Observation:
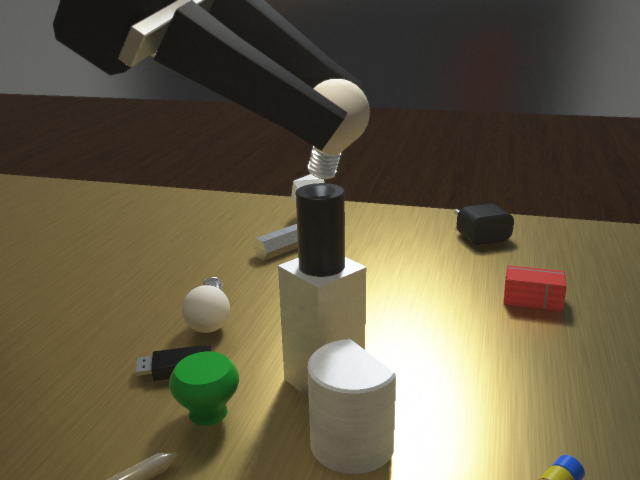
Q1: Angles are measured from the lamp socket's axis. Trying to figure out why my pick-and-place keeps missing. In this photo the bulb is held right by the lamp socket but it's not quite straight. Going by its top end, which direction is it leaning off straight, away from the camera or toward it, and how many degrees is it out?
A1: Toward the camera, 13°
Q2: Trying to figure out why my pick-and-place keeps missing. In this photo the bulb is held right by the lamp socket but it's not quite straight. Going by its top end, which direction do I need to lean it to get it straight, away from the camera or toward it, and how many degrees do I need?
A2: Away from the camera, 13°
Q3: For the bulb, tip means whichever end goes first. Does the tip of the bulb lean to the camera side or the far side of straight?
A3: It leans to the far side, by 13°.
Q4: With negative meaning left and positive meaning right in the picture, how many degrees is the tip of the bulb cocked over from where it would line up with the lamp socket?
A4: -14°
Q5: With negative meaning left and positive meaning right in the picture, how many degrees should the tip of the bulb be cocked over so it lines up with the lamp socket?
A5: 14°
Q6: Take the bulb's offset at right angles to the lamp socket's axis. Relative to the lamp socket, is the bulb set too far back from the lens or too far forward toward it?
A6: Too far back from the lens, 2.2 mm.
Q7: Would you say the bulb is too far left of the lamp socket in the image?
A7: No
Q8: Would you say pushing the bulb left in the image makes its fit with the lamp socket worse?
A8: No
